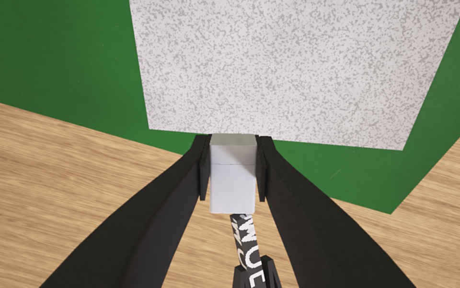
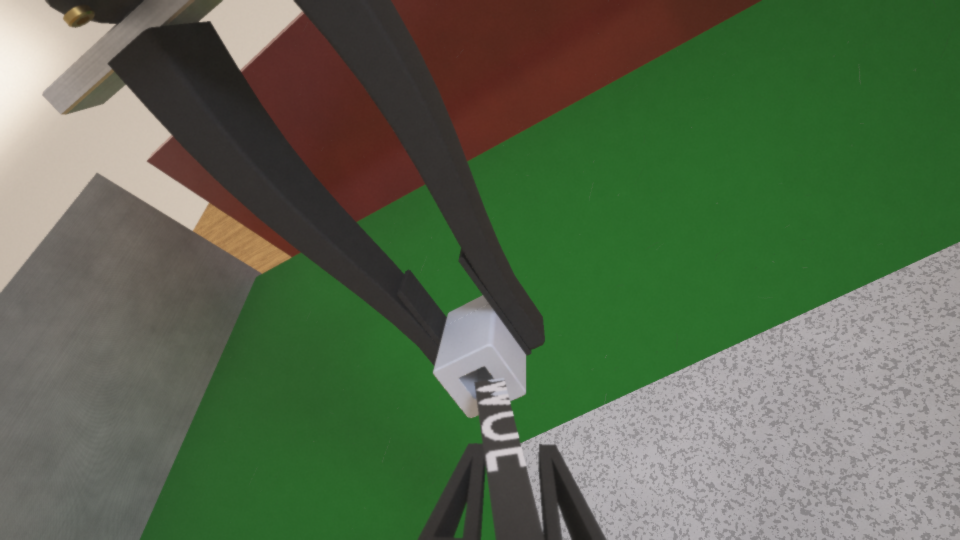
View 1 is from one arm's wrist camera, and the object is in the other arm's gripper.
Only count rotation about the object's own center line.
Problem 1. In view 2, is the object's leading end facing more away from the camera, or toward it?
away
